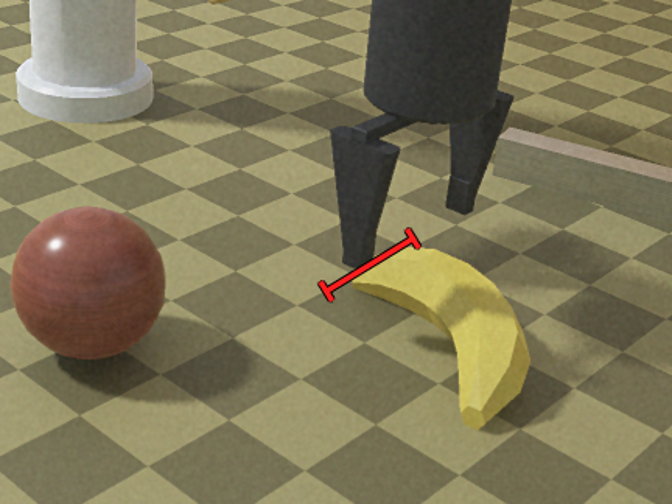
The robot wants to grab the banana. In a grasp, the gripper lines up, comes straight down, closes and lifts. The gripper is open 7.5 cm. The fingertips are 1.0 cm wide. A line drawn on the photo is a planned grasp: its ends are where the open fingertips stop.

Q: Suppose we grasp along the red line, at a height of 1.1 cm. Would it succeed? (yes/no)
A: no
